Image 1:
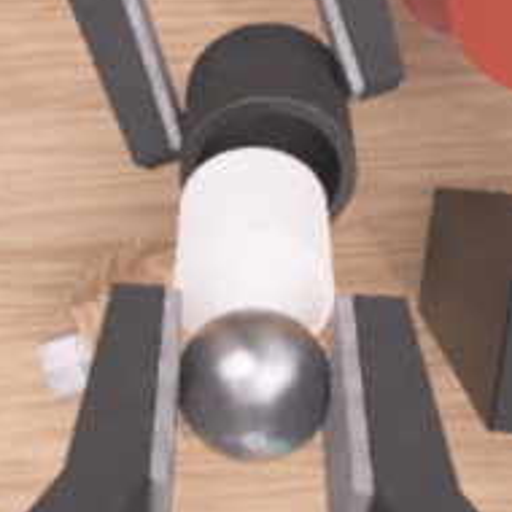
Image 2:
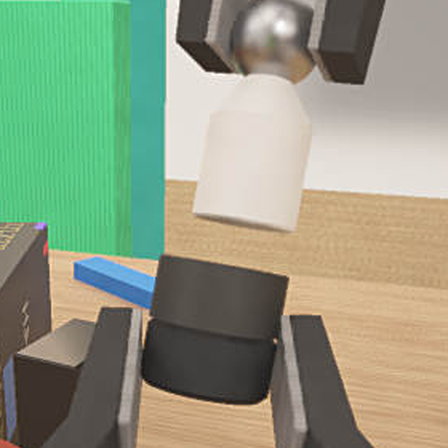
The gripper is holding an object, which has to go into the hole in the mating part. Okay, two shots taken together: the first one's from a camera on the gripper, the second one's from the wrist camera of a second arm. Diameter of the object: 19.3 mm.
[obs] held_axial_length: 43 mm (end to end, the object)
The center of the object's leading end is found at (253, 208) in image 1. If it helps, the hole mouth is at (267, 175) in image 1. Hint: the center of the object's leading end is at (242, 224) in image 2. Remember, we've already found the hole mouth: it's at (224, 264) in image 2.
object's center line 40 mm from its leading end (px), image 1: (253, 419)
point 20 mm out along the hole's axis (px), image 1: (269, 262)
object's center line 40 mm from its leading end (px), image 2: (281, 12)
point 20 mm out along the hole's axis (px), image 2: (243, 159)
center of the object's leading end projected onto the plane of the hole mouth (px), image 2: (235, 266)
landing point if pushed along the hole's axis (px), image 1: (252, 176)

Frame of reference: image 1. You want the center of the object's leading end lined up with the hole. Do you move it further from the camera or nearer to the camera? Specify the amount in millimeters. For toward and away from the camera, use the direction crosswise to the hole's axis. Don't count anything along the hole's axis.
0 mm

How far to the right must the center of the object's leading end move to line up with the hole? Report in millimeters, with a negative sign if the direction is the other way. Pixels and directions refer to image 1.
2

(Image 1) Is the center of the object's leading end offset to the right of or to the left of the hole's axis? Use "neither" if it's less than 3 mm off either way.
neither
